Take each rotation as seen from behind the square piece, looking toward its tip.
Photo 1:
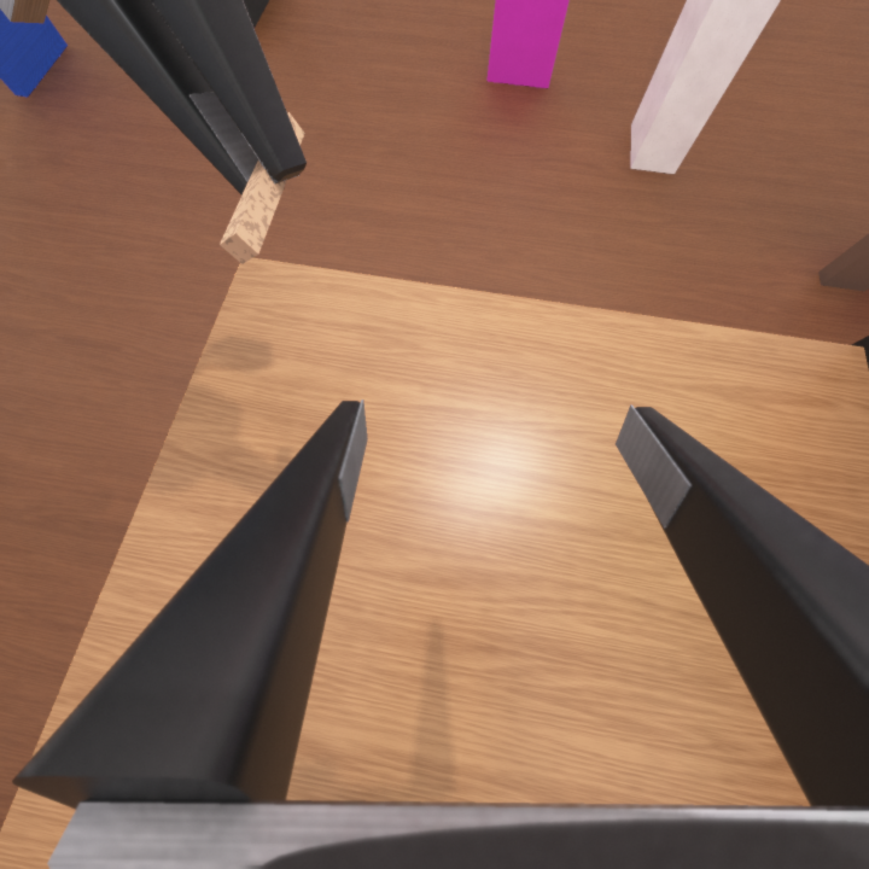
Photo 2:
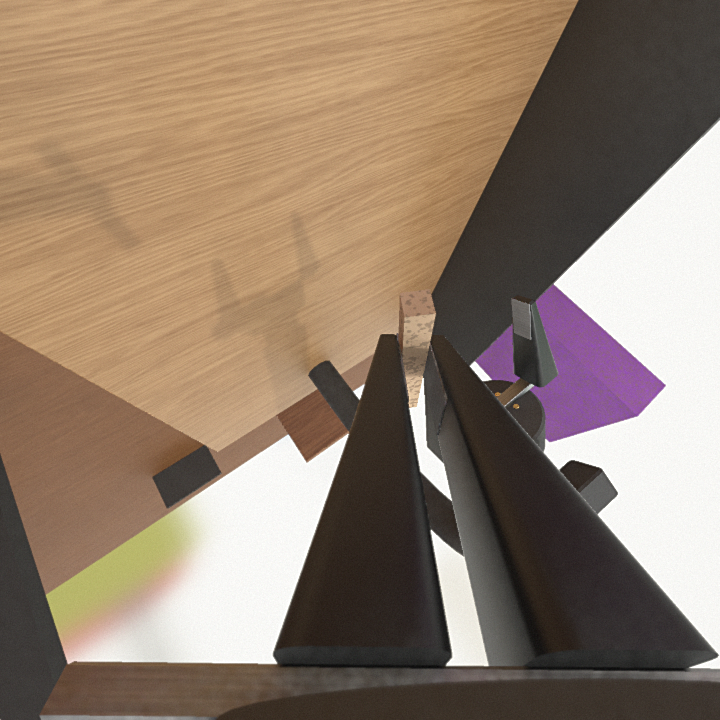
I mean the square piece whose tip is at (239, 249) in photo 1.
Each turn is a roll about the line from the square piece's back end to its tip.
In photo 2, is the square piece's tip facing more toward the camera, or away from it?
Away
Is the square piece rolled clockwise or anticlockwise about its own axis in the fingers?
Anticlockwise
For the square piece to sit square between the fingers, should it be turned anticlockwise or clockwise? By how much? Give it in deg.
Clockwise, 6 degrees
